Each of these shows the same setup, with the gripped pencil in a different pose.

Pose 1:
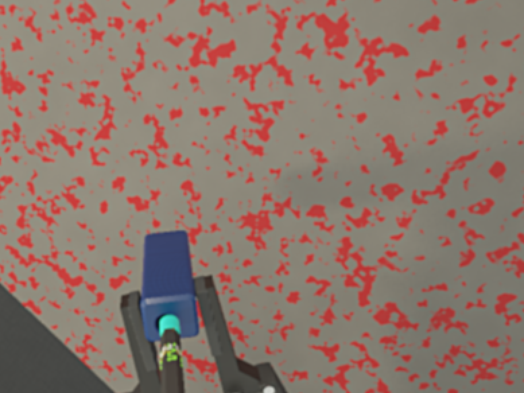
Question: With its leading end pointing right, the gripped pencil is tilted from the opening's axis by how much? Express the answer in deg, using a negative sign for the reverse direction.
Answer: -0.2
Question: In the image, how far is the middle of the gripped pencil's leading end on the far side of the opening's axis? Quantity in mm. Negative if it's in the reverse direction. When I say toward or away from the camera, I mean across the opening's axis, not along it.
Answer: -1.4
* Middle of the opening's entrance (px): (165, 324)
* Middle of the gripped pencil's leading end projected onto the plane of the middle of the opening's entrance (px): (169, 321)
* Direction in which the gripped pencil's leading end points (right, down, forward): [-0.04, -0.25, 0.97]

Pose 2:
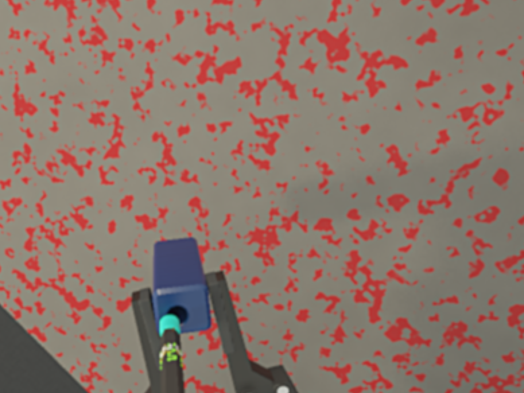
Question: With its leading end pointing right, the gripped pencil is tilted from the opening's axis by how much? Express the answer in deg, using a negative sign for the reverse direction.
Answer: 0.0
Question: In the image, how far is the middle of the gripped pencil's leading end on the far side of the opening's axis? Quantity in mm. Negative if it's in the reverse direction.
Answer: 2.9
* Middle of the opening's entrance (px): (177, 315)
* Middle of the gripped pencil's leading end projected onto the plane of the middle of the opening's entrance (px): (169, 323)
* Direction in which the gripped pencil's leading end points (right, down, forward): [-0.04, -0.25, 0.97]

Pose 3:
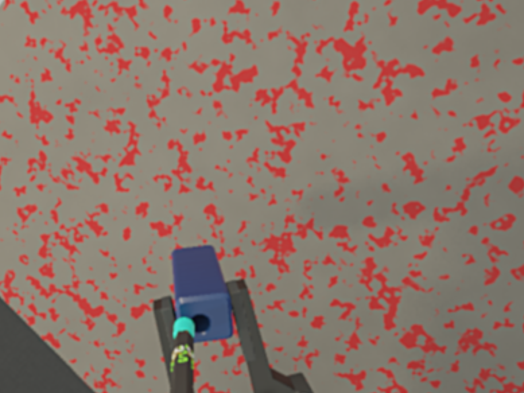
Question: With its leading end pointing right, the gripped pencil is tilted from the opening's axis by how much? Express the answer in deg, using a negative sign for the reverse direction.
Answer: 3.4
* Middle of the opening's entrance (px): (200, 324)
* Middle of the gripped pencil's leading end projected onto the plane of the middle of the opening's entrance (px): (184, 325)
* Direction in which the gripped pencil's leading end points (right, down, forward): [0.02, -0.24, 0.97]

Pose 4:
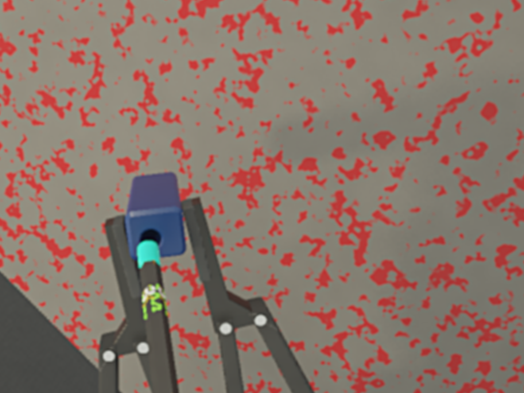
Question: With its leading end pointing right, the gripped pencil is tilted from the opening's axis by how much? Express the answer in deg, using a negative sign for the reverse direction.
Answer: -5.8
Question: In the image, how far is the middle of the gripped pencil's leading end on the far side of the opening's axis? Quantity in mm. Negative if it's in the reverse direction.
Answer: 0.8
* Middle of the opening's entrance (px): (151, 239)
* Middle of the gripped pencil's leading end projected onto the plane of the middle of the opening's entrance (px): (148, 241)
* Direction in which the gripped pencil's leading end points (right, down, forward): [-0.12, -0.57, 0.81]
